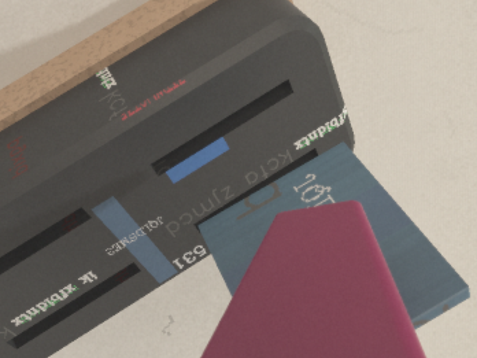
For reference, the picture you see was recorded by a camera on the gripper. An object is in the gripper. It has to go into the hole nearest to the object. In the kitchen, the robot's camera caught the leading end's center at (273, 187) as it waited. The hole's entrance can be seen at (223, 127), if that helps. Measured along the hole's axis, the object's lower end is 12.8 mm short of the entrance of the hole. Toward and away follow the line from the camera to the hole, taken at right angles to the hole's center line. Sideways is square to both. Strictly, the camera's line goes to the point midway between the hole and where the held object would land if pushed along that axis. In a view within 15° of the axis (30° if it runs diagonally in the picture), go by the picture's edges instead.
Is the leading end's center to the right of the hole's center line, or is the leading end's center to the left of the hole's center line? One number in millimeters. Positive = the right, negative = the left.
0.5

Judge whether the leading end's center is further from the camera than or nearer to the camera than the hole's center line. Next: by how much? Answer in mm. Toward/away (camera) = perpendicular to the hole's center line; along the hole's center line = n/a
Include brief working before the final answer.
Leading end at (273, 187), hole at (223, 127)
Gap along the axis ≈ 12.8 mm
Pushed straight in, it lands at (238, 142)
Its miss has a component of 20.9 px further from the camera
Scale that way ≈ 5.45 px/mm
Offset = 20.9 / 5.45 = 3.8 mm
So: Further, 3.8 mm

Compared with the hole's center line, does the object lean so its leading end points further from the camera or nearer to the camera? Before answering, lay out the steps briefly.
Leading end at (273, 187)
10 mm back along its center line: (300, 229)
If it were straight, that would be at (304, 229)
The difference has a component of 2.7 px nearer to the camera
At about 5.04 px/mm, that's 2.7 / 5.04 = 0.5 mm
Its tail end leans asin(0.5 / 10) = 3° that way, so its leading end points further from the camera
So: Further

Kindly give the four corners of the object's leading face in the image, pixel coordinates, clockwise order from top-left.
(197, 224), (342, 140), (346, 151), (203, 234)

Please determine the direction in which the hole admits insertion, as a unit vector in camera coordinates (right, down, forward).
[-0.47, -0.67, 0.58]

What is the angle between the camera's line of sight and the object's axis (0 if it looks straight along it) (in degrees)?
40 deg

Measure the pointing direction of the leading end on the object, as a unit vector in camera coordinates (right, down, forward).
[-0.41, -0.67, 0.61]

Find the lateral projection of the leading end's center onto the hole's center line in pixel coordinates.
(257, 173)

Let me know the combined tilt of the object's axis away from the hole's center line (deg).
4 deg
